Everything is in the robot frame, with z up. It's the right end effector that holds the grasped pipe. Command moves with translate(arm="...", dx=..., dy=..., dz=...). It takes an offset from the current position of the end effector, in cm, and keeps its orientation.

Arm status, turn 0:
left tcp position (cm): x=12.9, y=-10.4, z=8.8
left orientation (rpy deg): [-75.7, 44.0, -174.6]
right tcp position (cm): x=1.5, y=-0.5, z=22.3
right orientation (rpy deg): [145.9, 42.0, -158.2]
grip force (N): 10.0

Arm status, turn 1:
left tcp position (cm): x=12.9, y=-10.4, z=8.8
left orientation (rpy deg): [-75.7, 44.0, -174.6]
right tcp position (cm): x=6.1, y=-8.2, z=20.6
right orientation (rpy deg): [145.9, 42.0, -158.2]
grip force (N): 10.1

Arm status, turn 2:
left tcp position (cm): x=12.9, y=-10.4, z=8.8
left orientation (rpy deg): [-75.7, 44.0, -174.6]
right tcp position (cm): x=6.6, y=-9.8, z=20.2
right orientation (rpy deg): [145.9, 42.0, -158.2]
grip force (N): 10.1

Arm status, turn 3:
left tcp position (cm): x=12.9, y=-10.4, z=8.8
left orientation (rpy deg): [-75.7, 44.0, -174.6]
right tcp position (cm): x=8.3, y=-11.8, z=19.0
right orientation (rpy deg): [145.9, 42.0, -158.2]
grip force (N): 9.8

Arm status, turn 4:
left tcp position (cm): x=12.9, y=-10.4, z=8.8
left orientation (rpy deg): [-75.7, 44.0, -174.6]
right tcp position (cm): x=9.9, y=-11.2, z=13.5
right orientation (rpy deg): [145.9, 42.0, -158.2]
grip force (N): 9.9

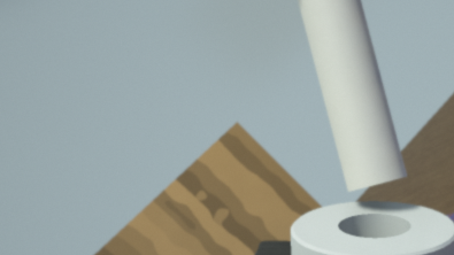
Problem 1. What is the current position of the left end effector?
x=12.9, y=-10.4, z=8.8

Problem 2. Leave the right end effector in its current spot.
translate(arm="right", dx=0.0, dy=0.0, dz=0.0)
